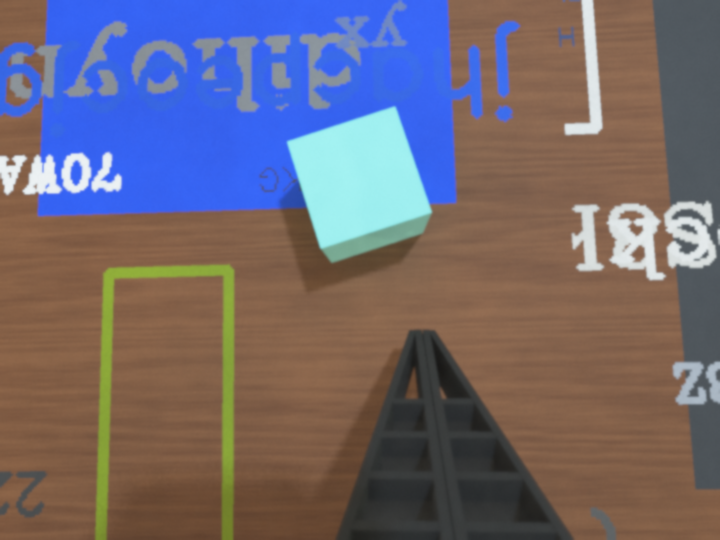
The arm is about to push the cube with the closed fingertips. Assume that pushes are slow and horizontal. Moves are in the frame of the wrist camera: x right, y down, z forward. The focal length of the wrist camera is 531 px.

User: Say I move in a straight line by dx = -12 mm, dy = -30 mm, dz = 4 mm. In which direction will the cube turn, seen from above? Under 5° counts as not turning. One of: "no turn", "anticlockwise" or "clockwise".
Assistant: no turn
